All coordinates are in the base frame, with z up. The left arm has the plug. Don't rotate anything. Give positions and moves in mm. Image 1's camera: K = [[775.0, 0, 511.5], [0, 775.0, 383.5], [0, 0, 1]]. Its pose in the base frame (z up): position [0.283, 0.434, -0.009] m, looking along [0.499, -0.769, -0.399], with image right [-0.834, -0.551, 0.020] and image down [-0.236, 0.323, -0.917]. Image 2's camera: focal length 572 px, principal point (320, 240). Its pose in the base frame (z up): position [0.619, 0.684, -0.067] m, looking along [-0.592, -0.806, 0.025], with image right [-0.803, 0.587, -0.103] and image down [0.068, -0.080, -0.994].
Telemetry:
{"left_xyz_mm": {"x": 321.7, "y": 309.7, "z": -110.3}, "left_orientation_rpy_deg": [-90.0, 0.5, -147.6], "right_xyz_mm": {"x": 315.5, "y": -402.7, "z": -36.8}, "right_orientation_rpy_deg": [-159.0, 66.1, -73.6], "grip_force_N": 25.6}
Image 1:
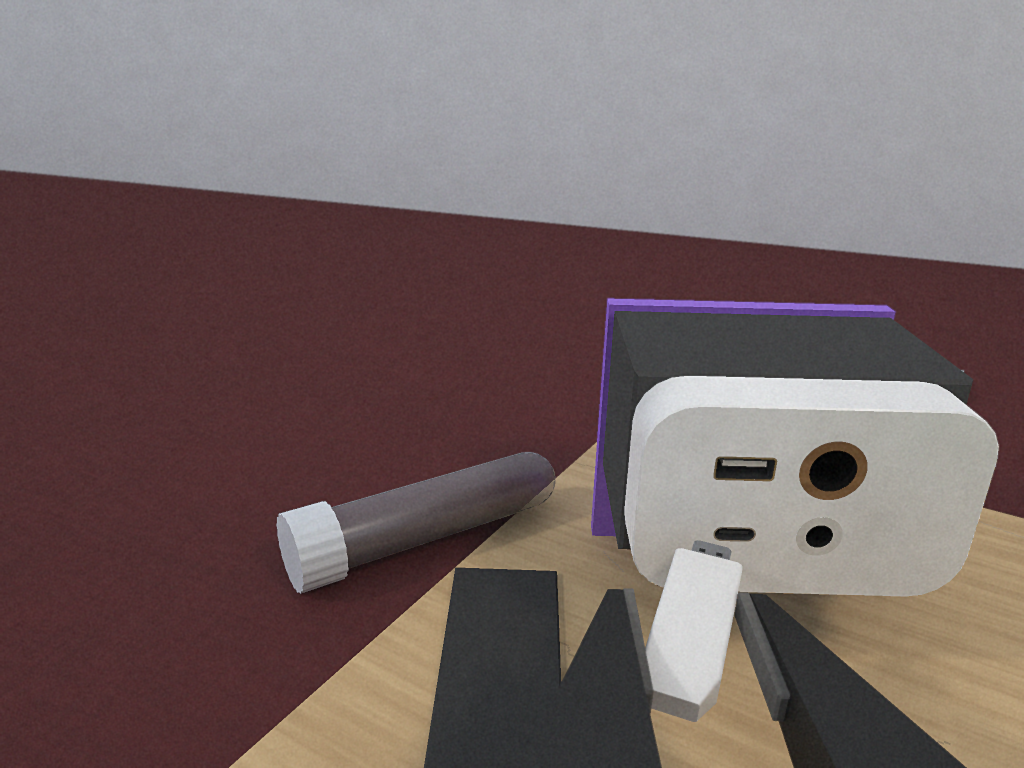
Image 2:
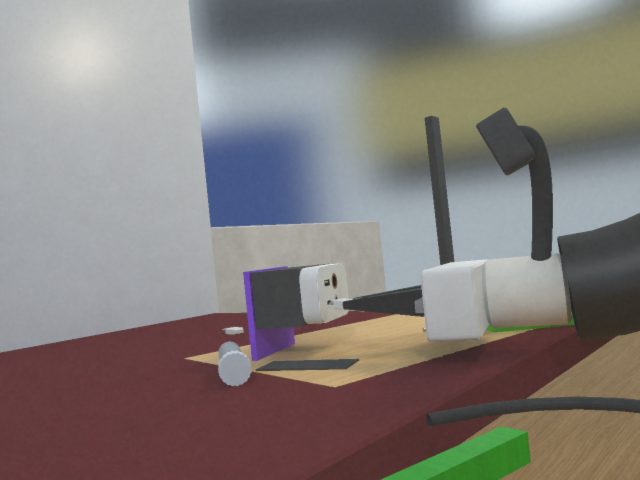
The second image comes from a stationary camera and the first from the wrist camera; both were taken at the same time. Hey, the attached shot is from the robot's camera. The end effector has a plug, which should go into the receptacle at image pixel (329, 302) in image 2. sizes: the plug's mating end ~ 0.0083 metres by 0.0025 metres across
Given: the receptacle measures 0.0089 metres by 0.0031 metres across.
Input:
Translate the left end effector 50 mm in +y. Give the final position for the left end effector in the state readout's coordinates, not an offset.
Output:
{"x": 321.7, "y": 359.7, "z": -110.3}
